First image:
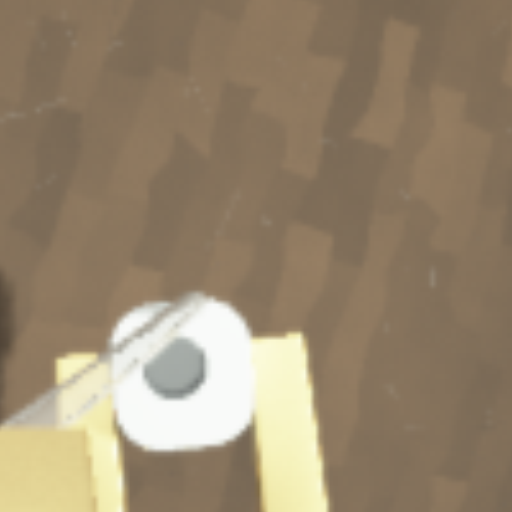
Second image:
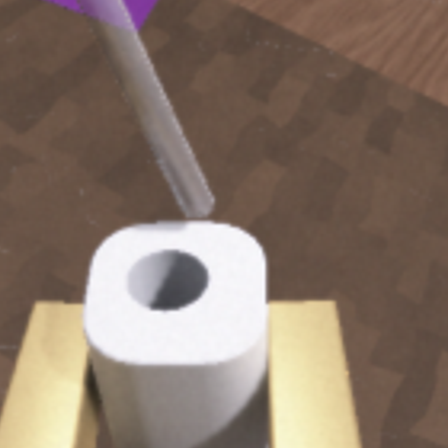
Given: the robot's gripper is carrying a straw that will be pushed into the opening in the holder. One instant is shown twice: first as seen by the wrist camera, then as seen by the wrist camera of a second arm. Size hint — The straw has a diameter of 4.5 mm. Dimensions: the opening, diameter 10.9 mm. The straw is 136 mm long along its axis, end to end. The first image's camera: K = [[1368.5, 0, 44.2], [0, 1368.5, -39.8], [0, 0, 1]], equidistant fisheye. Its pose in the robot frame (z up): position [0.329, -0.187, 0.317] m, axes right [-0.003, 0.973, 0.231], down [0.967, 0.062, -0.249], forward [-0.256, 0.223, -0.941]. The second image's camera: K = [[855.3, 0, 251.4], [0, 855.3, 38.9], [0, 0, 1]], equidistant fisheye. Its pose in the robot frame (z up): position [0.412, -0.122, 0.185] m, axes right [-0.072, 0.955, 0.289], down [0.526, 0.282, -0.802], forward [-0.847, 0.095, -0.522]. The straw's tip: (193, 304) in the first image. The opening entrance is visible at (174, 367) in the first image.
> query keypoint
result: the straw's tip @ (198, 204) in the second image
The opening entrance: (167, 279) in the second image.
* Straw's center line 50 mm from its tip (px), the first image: (115, 365)
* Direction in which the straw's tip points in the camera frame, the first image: [0.30, 0.08, 0.95]
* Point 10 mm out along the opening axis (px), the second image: (160, 224)
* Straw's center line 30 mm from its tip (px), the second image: (119, 42)
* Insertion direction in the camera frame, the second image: [0.02, 0.85, 0.53]
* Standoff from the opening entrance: 3.8 mm
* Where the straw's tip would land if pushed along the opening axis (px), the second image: (199, 225)
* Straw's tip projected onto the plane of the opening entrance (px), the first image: (192, 304)
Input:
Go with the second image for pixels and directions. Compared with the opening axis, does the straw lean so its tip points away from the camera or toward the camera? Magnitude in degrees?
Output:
Away, 7 degrees
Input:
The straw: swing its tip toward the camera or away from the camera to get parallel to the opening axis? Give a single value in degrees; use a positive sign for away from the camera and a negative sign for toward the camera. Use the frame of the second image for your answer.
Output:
-7
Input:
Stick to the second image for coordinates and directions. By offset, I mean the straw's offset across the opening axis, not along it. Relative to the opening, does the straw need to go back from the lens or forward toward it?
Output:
Forward toward the lens, 9.6 mm.
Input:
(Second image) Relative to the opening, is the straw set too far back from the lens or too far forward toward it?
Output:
Too far back from the lens, 9.6 mm.
